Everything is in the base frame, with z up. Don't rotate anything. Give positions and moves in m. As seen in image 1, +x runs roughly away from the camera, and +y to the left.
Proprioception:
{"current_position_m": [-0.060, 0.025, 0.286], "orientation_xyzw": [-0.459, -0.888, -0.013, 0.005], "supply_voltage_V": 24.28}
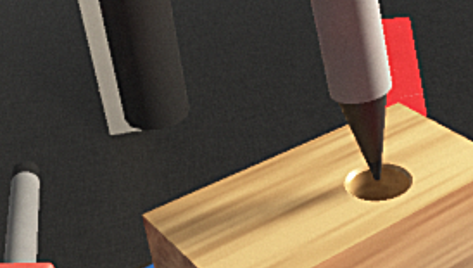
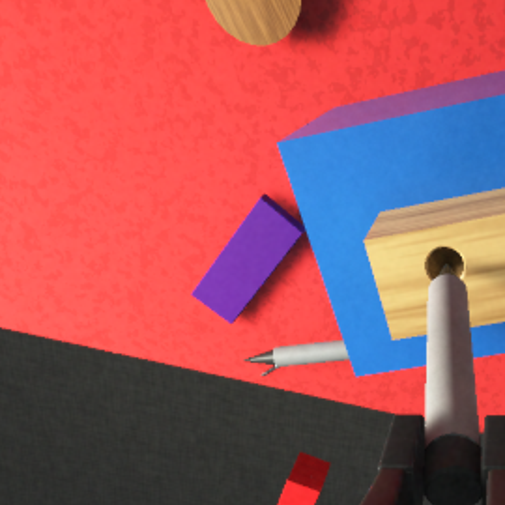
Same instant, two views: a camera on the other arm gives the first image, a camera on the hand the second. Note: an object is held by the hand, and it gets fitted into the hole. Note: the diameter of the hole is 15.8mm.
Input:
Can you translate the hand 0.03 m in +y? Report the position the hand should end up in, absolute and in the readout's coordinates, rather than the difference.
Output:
[-0.060, 0.055, 0.286]
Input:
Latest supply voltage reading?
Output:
24.28 V
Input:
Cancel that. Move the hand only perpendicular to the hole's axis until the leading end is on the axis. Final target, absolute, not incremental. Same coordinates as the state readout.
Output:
[-0.059, 0.025, 0.286]
